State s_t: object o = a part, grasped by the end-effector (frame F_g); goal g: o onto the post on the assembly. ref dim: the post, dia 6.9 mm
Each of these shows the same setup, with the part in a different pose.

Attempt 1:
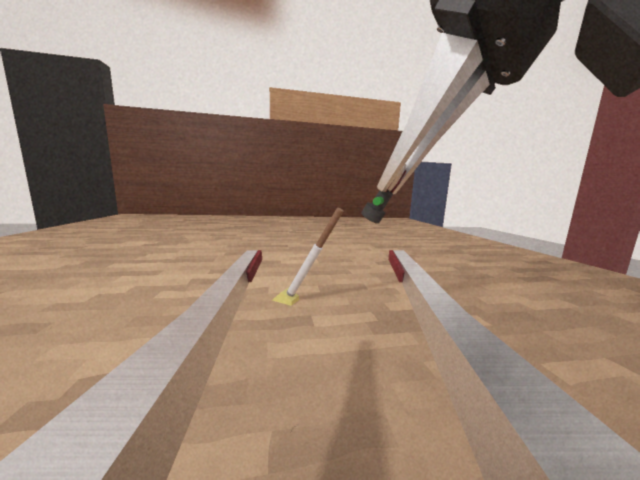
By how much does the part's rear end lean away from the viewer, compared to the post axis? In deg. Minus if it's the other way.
-2
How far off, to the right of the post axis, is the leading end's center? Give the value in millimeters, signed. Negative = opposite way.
26
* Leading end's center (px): (370,217)

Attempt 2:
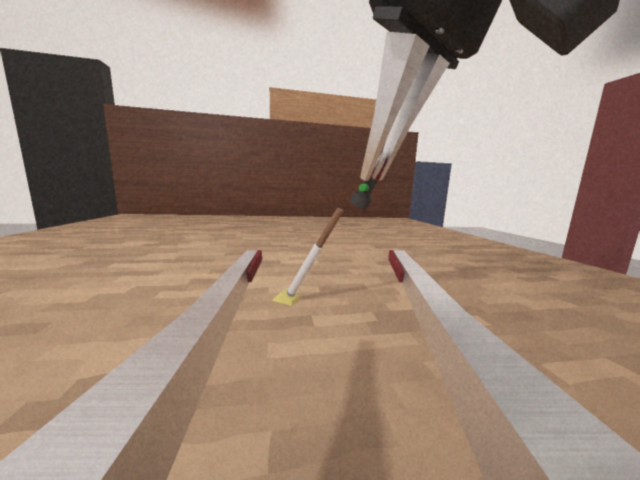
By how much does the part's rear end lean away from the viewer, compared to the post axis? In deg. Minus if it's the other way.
1
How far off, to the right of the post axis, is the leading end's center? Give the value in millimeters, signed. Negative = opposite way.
12
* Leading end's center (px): (358,205)

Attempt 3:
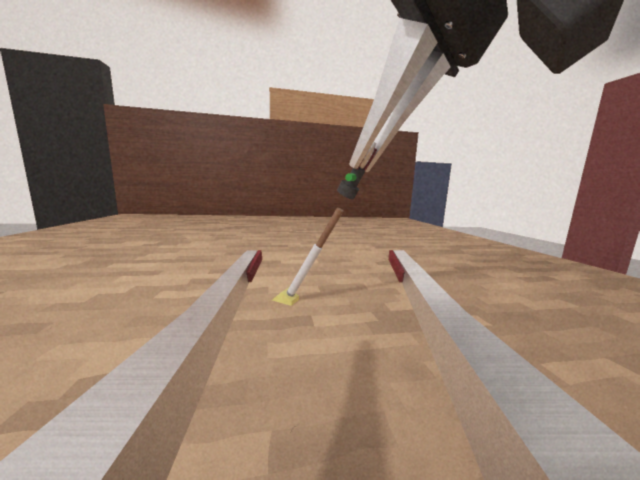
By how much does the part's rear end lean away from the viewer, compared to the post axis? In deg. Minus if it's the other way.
-3
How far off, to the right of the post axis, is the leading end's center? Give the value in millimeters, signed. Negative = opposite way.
-3
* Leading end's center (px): (345,194)

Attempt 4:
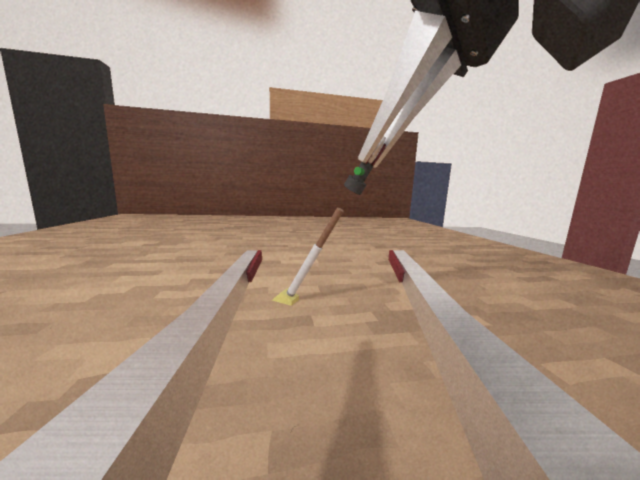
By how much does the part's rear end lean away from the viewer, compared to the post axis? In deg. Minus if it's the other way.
0
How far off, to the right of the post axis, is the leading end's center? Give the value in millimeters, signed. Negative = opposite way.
0
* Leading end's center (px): (352,189)

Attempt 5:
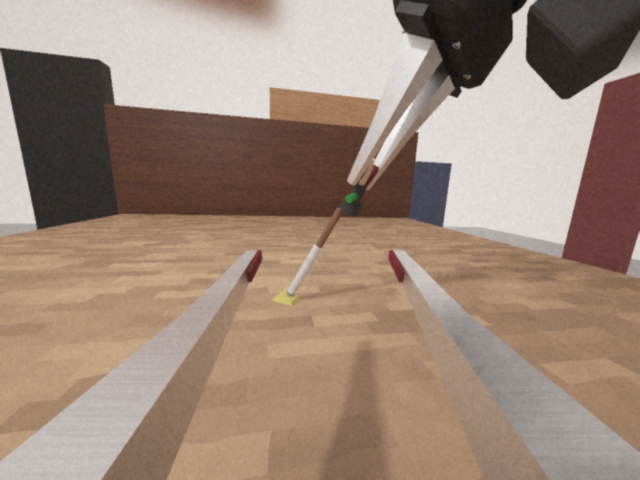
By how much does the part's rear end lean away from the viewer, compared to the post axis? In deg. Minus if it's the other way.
-14
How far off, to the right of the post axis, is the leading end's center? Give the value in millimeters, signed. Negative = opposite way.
7
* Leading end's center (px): (349,211)

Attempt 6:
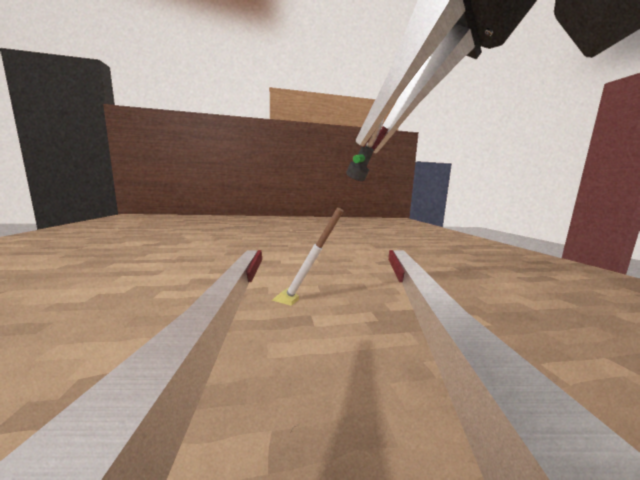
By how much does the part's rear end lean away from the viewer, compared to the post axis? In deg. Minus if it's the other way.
-11
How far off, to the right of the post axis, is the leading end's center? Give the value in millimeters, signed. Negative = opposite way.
-4
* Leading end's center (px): (355,176)

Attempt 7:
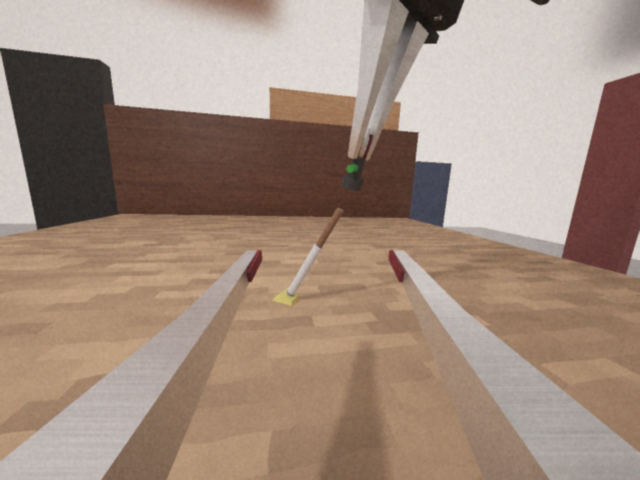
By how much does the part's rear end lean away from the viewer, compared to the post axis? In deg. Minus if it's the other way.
-4
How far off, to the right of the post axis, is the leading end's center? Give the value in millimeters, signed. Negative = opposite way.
-2
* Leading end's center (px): (351,187)
